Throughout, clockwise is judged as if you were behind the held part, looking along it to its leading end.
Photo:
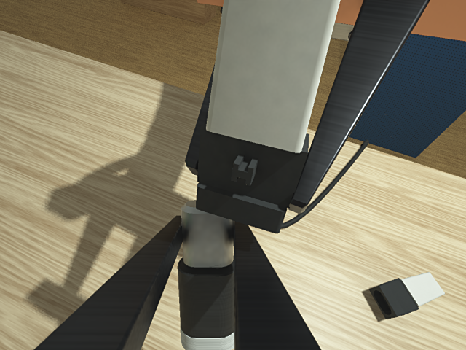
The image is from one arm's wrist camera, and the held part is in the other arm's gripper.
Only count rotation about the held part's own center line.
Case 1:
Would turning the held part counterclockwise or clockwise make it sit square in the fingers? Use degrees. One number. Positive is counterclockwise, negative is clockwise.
-7
